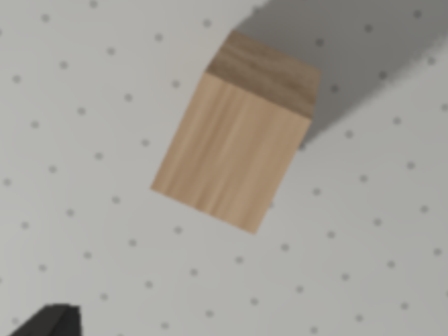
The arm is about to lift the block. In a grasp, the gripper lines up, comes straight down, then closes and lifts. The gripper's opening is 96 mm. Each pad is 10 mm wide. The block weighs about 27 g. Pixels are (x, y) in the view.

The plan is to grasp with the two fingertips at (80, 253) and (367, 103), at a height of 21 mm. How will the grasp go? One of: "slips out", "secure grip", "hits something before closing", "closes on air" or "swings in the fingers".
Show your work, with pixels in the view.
Way in: clear.
The fingers overlap it by 21 mm from their tips.
They meet a corner or a slope.
That's too steep for friction to hold.
Answer: slips out
